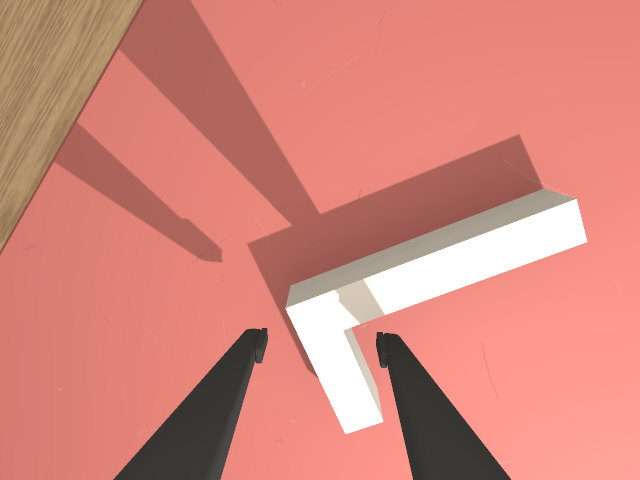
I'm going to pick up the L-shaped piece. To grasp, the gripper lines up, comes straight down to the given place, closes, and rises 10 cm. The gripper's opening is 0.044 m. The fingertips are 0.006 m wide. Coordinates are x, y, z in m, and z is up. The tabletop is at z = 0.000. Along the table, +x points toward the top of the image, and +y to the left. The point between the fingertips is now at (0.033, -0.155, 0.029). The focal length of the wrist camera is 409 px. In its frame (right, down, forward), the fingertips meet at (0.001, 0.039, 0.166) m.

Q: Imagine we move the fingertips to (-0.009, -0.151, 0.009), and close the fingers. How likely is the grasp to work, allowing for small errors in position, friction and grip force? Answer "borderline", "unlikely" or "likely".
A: unlikely
